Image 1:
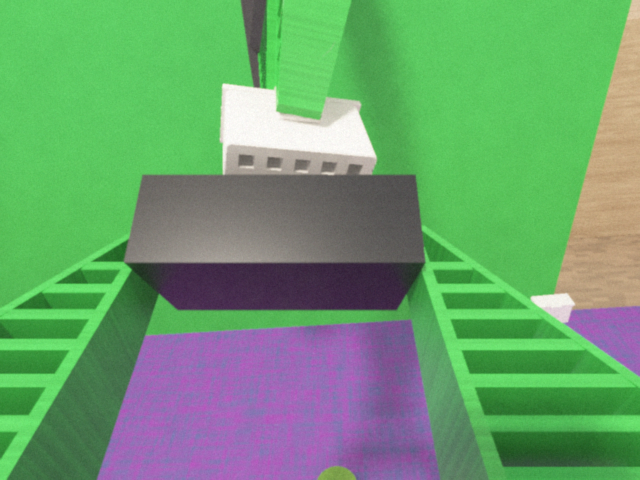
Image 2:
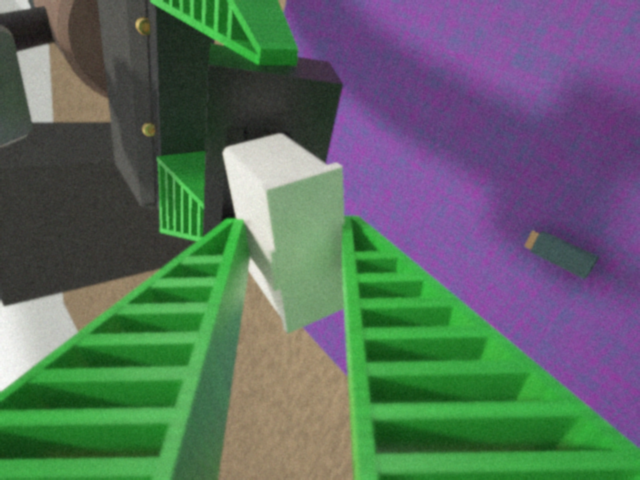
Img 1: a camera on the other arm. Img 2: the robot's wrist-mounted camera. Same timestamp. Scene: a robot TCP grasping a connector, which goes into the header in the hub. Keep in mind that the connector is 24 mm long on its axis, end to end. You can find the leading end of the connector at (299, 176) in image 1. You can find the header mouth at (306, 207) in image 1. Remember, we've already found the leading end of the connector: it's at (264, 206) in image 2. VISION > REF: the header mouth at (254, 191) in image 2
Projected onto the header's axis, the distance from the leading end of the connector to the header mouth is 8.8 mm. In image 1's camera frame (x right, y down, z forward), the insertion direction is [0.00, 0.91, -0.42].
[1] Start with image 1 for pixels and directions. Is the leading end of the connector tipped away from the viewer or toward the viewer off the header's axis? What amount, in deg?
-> Toward, 19°
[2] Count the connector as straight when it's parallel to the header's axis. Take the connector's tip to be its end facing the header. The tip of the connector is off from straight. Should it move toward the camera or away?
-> away
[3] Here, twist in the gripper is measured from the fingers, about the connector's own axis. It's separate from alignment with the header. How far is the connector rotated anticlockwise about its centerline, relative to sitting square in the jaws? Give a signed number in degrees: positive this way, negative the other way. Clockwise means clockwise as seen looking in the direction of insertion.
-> 2
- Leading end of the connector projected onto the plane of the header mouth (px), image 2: (262, 186)
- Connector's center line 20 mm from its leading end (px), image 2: (303, 247)
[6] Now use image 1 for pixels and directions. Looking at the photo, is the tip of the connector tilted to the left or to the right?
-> To the right.
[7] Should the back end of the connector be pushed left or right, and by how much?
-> Right, 8°
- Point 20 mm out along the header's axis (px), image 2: (258, 239)
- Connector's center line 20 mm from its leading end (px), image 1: (290, 128)
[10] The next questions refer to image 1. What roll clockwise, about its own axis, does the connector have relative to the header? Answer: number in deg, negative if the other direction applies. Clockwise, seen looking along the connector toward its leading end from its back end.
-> -13
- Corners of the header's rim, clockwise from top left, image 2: (227, 125), (293, 132), (275, 244), (220, 242)
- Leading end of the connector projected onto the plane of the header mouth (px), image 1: (298, 211)
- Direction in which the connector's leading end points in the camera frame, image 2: [-0.48, -0.48, 0.73]
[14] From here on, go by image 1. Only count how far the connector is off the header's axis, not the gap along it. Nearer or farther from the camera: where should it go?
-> nearer
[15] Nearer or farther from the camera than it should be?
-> farther
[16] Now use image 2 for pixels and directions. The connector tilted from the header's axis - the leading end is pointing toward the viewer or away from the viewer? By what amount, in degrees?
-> Away, 5°
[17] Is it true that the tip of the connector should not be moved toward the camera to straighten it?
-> No
